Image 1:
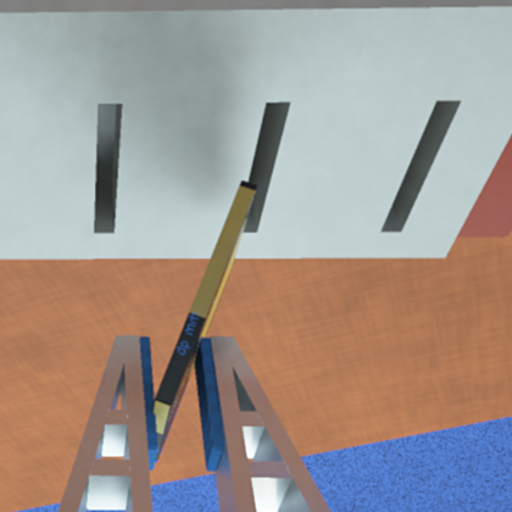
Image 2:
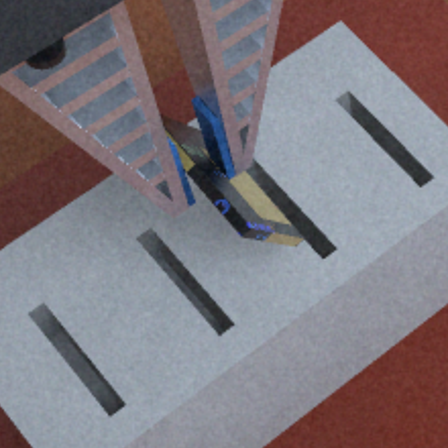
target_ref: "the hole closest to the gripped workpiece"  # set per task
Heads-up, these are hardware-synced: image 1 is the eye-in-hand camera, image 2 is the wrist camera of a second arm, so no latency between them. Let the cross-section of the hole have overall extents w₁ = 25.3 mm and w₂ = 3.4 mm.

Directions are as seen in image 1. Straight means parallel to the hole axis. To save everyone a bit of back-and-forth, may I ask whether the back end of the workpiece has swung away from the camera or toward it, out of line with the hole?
Away

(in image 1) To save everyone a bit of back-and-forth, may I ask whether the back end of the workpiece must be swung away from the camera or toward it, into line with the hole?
Toward

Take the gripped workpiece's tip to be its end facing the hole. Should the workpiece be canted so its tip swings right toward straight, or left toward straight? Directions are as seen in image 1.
Left

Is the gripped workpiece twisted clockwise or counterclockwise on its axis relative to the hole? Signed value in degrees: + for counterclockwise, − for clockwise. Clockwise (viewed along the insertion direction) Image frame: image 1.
-1.0
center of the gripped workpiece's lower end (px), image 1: (235, 231)
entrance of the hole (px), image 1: (261, 172)
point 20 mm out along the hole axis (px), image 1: (281, 275)
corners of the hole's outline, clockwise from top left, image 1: (266, 102), (291, 101), (257, 232), (236, 233)
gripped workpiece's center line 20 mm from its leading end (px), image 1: (187, 353)
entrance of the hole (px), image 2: (287, 207)
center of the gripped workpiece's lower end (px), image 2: (256, 191)
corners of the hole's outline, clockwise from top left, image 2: (238, 167), (252, 157), (337, 249), (323, 259)
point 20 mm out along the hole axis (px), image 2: (274, 150)
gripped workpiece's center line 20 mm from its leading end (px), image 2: (220, 180)
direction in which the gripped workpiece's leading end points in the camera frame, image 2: [0.13, 0.03, 0.99]
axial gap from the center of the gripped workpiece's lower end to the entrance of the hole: 11.8 mm
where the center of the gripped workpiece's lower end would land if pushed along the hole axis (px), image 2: (264, 223)
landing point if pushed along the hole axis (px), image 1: (226, 173)
